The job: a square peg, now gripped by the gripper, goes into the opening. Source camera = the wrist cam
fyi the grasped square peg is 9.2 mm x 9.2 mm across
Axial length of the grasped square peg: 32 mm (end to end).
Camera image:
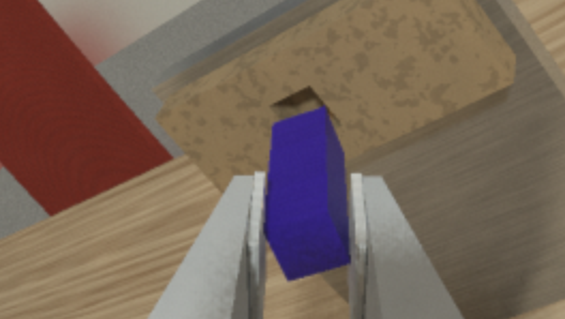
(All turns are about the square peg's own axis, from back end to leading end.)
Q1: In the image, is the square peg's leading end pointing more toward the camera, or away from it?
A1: away
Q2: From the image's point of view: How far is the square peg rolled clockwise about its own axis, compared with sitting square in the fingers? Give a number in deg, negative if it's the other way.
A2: -21.2
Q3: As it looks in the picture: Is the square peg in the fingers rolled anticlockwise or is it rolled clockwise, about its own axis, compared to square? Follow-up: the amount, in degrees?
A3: anticlockwise, 21.2 degrees
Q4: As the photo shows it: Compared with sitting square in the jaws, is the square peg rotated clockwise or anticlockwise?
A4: anticlockwise
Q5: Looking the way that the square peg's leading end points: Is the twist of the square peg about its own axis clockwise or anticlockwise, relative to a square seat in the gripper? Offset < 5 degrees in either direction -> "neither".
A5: anticlockwise
